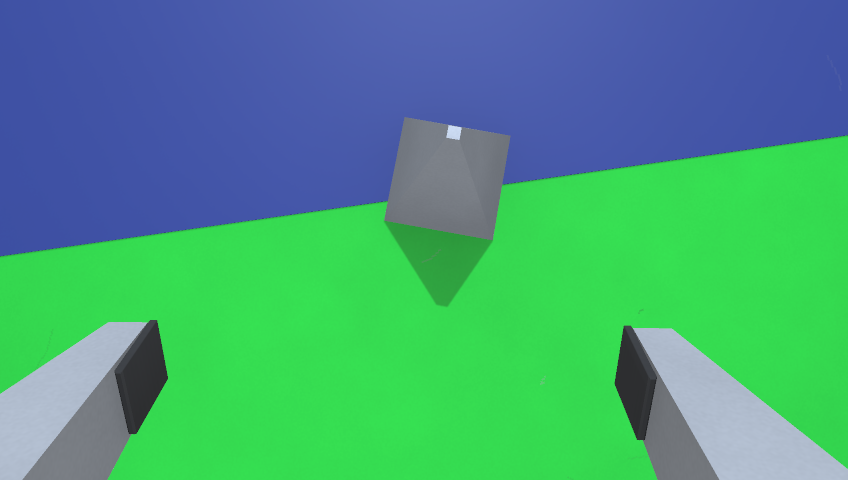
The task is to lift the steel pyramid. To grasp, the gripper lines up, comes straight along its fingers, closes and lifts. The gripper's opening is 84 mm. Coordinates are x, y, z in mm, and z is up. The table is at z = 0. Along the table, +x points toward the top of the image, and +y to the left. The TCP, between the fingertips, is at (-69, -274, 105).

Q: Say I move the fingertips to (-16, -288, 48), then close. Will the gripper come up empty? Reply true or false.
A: true
